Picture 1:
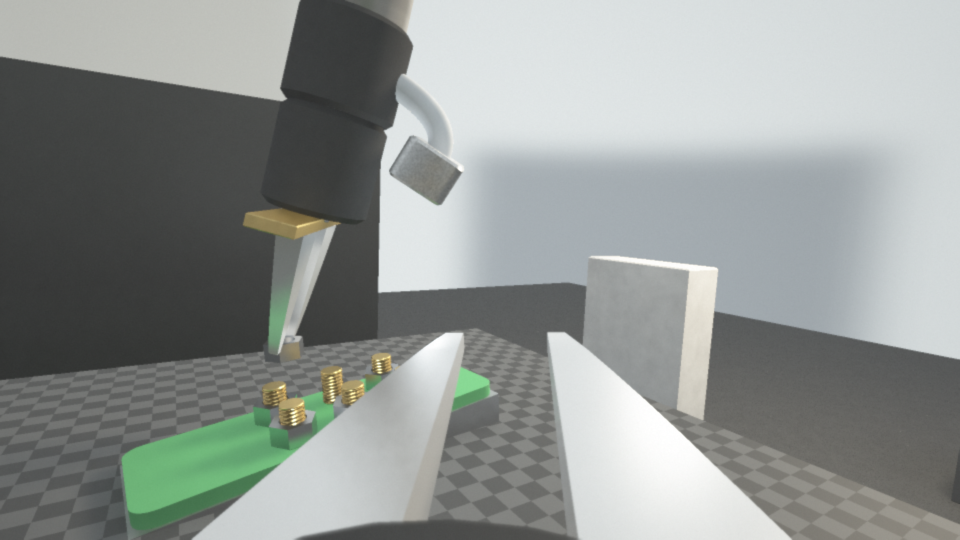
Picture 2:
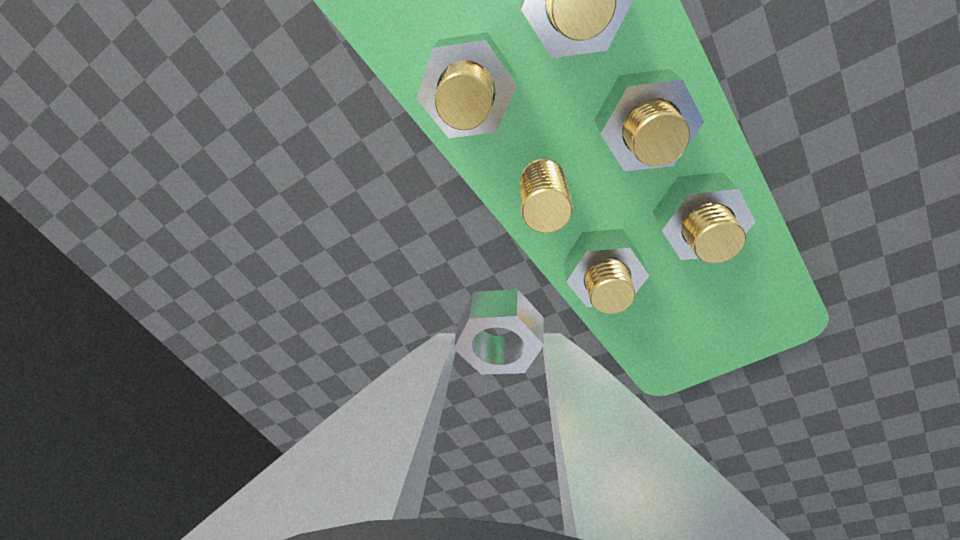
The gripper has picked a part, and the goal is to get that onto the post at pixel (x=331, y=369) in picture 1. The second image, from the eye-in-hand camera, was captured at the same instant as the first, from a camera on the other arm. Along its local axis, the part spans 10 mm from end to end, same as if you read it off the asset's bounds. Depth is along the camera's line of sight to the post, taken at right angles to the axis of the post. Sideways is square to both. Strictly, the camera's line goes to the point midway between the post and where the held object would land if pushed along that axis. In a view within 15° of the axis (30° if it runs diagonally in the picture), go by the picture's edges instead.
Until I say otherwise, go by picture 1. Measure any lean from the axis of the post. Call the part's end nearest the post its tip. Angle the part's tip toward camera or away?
away
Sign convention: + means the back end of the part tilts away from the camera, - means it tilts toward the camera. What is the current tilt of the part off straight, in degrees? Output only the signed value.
+2
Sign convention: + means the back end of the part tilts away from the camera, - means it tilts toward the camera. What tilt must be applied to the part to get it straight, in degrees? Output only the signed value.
-2
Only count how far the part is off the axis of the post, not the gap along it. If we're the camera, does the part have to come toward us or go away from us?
toward us
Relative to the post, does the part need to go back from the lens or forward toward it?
Forward toward the lens, 19.4 mm.
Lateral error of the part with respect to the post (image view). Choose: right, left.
Left
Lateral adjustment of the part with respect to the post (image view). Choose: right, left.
Right
